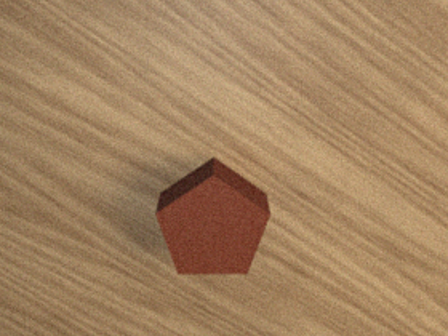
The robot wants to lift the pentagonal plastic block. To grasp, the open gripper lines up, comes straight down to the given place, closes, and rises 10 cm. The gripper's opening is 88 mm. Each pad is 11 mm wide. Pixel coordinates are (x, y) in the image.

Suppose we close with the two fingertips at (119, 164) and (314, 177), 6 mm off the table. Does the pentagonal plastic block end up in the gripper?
No.
